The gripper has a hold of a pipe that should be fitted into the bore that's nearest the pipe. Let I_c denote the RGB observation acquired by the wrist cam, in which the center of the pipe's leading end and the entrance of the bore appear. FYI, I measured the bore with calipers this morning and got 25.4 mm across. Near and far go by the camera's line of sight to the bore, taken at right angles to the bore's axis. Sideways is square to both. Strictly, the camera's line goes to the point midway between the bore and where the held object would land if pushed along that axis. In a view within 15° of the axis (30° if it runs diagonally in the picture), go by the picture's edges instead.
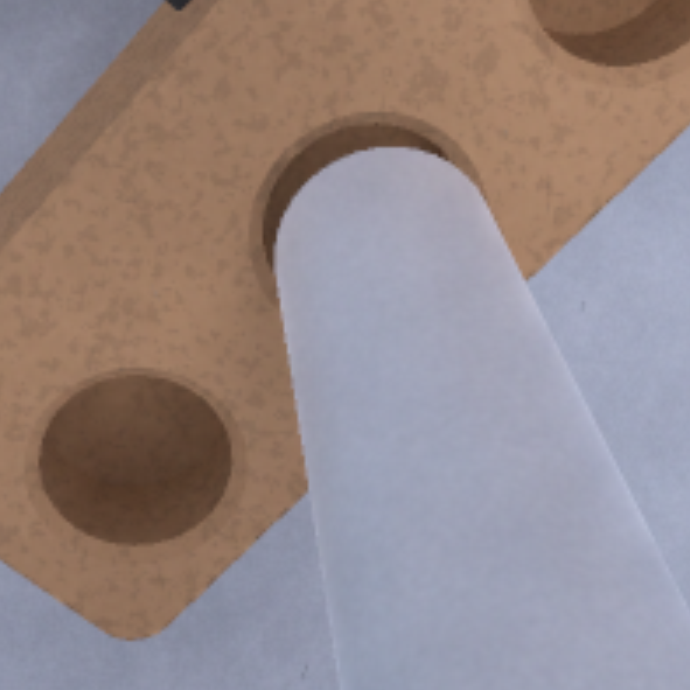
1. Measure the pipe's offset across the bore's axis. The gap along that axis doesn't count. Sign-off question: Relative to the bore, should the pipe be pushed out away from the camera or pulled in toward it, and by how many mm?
Out away from the camera, 3.5 mm
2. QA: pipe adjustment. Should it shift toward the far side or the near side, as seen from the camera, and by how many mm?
Far side, 3.5 mm
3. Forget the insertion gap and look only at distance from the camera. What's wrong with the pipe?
Too close to the camera.
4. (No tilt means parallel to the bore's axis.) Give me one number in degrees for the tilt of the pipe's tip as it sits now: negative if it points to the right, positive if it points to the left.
-3°
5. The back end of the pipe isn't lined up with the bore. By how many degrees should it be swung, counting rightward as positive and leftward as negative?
+3°
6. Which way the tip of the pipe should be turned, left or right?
It should be turned to the left.
